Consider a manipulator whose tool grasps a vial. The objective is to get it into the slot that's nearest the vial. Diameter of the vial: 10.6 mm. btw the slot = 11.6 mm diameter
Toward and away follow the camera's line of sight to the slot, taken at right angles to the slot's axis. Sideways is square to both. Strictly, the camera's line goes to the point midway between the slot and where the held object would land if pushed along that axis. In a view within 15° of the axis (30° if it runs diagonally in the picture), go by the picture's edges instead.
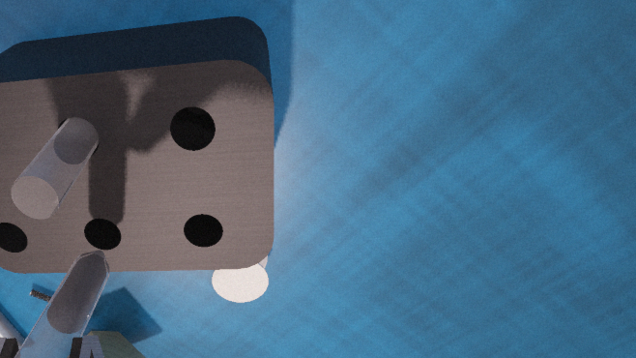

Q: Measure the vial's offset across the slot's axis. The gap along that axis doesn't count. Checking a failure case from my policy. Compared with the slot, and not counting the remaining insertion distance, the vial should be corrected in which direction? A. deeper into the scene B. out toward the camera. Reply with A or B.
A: B
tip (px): [99, 254]
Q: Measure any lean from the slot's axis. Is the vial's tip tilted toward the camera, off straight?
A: No.
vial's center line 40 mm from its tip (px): [56, 335]
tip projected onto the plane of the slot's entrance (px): [105, 239]
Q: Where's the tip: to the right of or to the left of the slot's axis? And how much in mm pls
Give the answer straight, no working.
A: right, 2 mm
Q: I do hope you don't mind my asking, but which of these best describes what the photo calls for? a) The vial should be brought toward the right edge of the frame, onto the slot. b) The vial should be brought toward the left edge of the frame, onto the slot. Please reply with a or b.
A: b
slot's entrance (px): [102, 234]
